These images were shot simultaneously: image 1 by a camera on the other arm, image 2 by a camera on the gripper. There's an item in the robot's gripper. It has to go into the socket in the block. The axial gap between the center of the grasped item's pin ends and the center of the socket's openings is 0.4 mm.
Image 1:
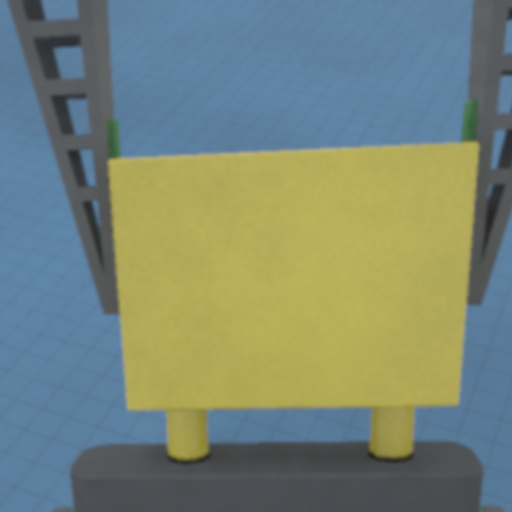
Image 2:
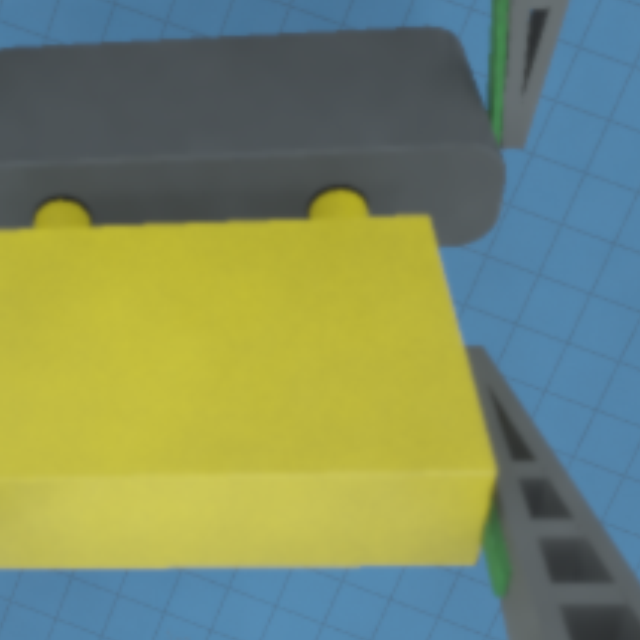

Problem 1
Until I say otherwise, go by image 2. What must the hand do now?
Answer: It's lined up and straight, so guide it straight in.
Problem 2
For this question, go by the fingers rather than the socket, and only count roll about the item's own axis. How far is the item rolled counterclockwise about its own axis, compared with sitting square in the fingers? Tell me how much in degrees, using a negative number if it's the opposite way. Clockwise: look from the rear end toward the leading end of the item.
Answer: 0
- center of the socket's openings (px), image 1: [288, 455]
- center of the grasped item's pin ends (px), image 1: [288, 453]
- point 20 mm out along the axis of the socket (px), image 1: [288, 352]
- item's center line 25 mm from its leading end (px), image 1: [288, 323]
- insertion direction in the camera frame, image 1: [0.04, 0.93, 0.35]
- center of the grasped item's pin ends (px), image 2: [198, 216]
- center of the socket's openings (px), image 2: [198, 214]
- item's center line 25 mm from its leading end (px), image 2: [202, 338]
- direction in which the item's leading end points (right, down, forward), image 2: [0.06, -0.65, 0.76]
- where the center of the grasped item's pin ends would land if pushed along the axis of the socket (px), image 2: [198, 214]
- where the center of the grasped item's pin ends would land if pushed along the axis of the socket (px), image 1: [288, 455]
